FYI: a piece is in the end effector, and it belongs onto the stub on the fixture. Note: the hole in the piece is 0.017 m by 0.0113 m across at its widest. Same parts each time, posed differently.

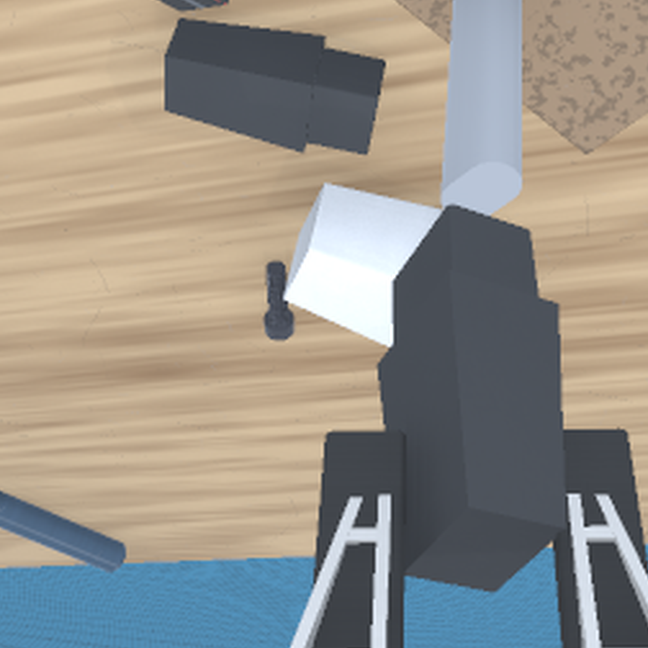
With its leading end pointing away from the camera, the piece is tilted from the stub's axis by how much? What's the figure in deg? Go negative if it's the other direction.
-1
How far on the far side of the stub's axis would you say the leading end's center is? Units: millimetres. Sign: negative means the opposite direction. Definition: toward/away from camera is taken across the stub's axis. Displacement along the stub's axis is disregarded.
-9.9
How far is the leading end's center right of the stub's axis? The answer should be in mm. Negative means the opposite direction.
-3.1
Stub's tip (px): (481, 192)

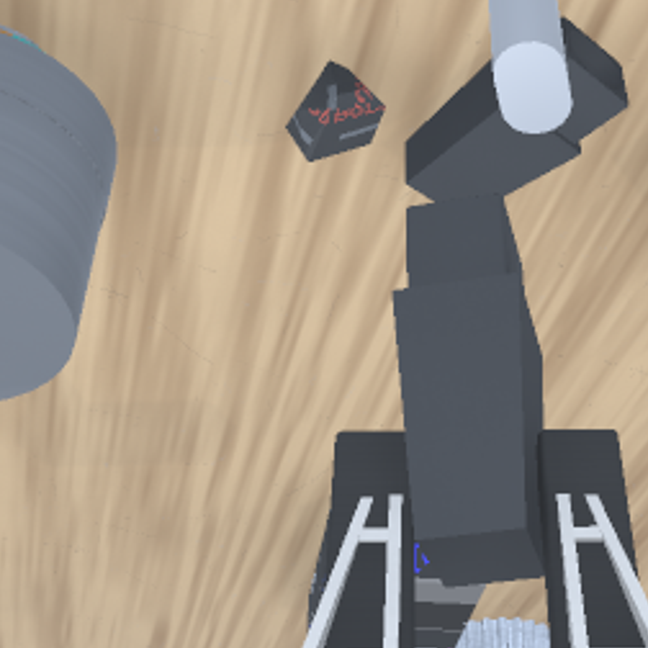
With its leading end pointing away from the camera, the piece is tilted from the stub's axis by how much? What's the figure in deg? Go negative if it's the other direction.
-12
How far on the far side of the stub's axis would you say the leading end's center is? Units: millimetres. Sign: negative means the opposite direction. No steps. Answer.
+21.3
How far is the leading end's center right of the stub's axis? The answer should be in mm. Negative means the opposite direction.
-10.9
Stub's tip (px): (532, 89)

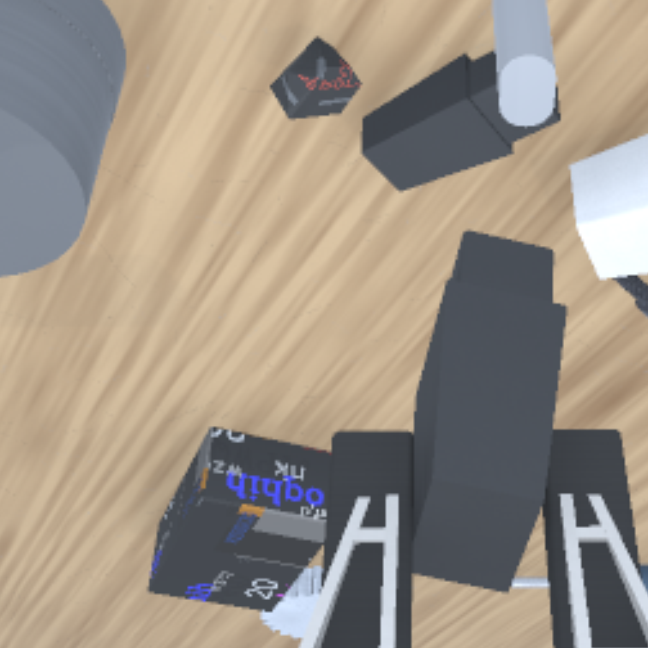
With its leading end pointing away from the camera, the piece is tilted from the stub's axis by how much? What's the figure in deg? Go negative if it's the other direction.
+8
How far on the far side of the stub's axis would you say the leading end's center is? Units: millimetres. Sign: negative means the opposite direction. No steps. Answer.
+3.8
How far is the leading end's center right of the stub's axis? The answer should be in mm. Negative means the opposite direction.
-7.9
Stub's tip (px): (527, 91)

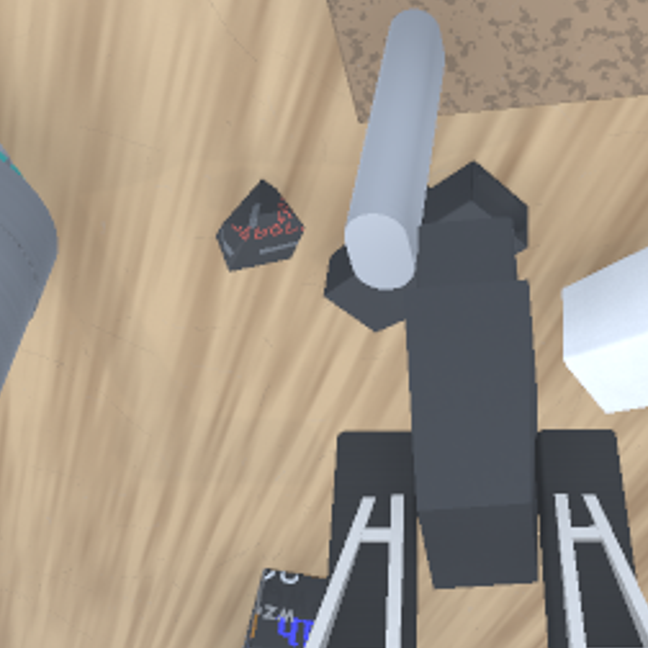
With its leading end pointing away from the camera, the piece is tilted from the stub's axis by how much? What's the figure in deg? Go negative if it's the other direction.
-2
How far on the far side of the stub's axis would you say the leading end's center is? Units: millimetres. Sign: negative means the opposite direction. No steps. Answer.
-4.0
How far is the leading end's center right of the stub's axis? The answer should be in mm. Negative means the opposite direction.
+14.3
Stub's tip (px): (379, 252)

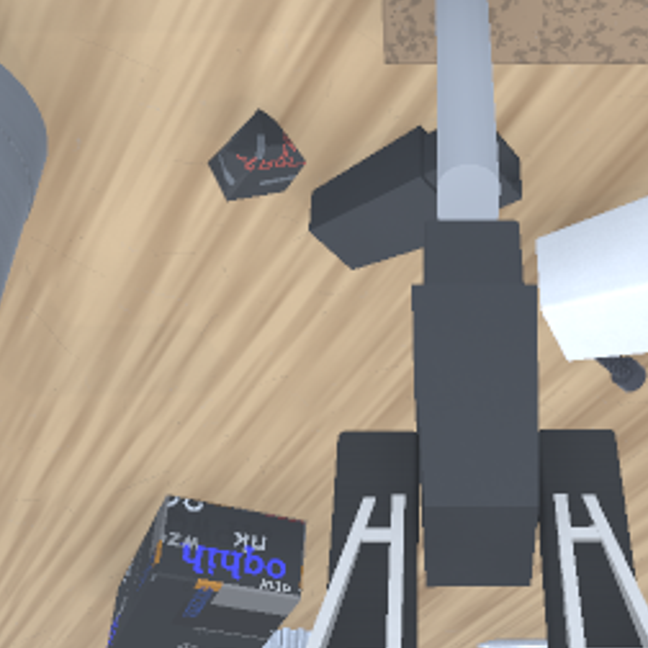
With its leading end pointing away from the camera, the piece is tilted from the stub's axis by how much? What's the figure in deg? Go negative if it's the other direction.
0
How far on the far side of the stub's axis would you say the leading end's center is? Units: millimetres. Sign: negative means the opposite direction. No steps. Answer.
0.0
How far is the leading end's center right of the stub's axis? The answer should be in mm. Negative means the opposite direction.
0.0
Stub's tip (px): (468, 201)

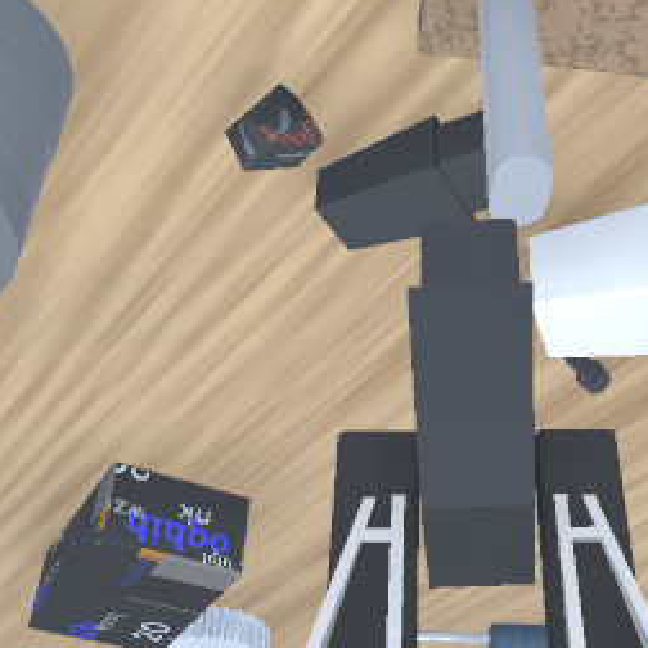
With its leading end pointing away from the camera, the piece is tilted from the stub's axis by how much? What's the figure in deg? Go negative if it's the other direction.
0
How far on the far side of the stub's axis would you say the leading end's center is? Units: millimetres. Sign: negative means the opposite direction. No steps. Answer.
-4.3
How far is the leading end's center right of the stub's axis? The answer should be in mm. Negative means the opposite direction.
-8.7
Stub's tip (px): (520, 191)

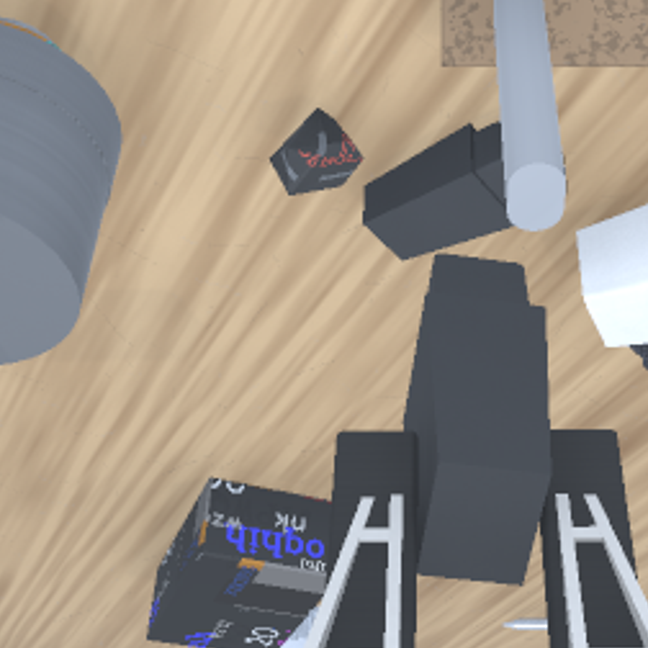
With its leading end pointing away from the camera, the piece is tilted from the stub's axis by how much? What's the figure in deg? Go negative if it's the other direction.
+16
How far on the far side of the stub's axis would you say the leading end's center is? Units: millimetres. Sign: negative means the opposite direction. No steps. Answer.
-1.2
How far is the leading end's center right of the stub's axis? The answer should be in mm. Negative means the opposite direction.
-12.2
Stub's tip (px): (536, 198)

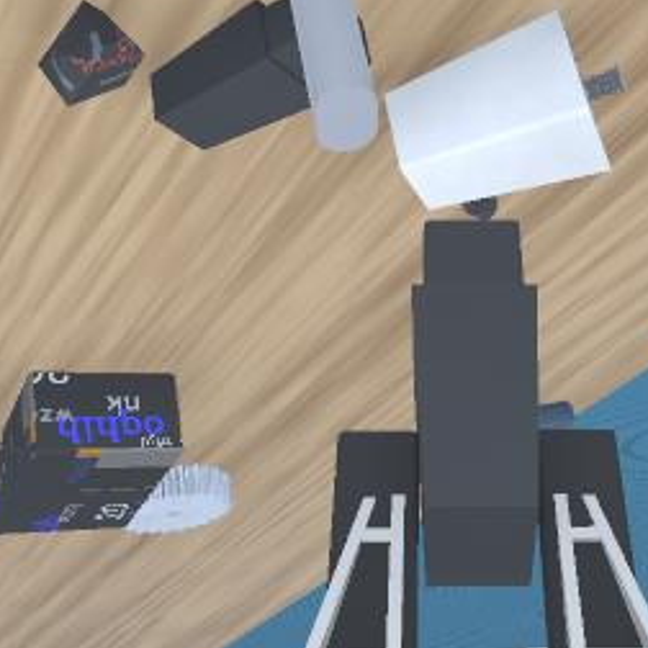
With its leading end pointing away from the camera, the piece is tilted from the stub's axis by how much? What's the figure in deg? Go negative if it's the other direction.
+13
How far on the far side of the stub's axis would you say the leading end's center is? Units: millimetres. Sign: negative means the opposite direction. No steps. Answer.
+6.4
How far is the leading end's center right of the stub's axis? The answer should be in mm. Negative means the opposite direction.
+13.4
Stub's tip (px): (346, 119)
